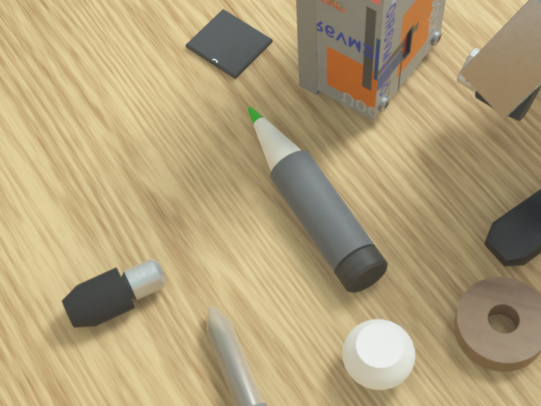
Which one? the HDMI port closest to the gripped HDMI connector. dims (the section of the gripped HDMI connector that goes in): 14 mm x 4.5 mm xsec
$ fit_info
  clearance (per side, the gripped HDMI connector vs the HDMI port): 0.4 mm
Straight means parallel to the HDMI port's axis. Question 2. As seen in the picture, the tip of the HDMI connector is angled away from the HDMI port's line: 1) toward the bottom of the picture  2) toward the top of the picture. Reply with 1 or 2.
2
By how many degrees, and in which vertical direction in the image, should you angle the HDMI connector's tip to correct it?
3° down
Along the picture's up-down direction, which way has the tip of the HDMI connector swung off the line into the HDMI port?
Upward
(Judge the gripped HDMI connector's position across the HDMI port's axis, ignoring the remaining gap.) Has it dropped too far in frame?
No
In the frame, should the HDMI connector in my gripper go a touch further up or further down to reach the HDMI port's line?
down
